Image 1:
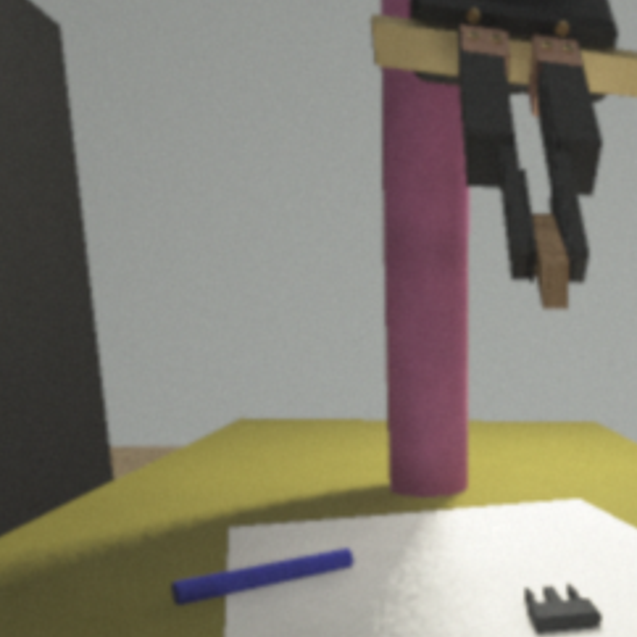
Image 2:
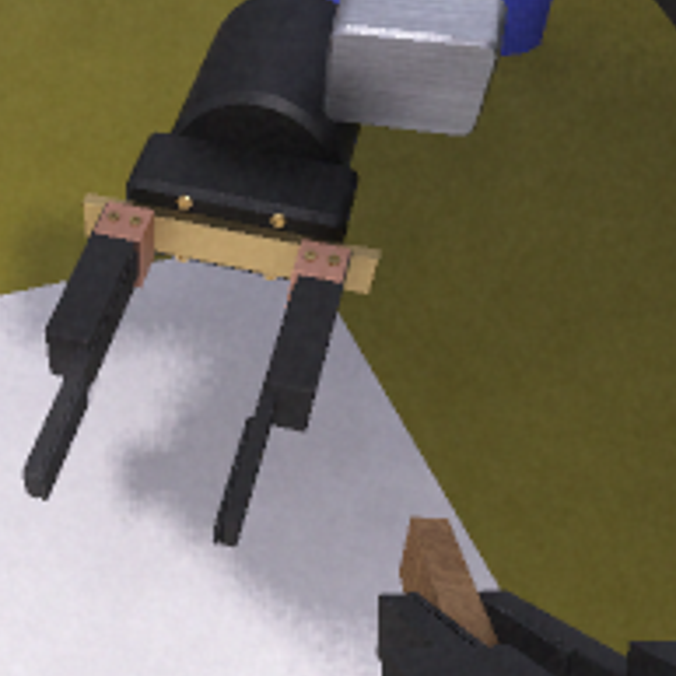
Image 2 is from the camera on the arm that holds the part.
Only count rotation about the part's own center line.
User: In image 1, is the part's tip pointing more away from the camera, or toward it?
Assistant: Toward

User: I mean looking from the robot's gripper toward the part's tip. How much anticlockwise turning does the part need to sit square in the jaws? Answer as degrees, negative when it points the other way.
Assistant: 4

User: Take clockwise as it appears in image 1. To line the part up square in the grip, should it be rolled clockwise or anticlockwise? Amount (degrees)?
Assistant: Clockwise, 4 degrees
